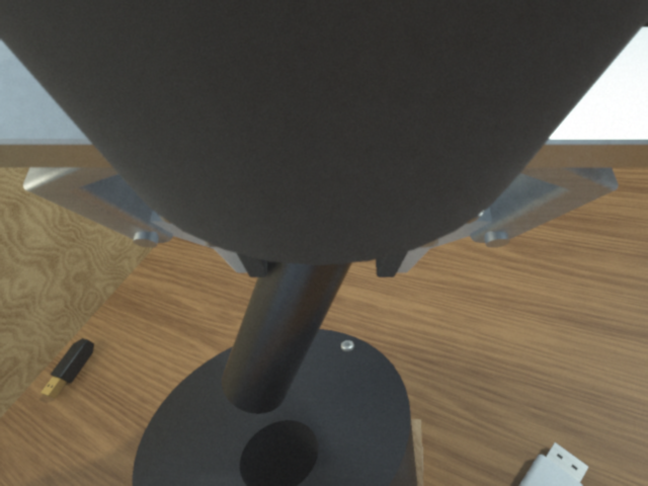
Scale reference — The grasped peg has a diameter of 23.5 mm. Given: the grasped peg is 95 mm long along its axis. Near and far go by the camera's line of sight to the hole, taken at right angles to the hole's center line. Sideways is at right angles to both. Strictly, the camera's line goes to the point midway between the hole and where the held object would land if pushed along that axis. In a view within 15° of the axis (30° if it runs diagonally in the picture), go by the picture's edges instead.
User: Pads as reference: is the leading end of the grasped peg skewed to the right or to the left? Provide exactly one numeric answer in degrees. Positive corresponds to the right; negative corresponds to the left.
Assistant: -21.1
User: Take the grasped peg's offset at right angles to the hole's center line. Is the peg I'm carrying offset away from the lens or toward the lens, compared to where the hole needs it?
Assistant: It's offset away from the lens.
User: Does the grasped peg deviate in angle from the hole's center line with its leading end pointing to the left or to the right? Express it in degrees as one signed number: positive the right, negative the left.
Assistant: -25.6
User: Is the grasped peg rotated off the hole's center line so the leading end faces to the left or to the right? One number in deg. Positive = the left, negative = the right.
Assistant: 25.6
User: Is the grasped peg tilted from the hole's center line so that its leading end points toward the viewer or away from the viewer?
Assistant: Away
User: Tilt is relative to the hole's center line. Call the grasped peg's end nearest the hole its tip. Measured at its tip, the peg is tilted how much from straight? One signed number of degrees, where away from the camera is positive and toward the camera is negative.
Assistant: +18.3°
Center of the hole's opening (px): (279, 453)
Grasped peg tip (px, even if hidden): (253, 386)
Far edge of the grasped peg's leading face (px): (250, 364)
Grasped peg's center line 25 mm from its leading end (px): (274, 337)
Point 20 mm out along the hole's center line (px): (265, 408)
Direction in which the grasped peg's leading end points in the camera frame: [-0.36, 0.82, 0.45]
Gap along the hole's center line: 15.1 mm
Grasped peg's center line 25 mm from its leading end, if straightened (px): (235, 329)
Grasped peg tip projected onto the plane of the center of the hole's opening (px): (263, 418)
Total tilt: 31.1°
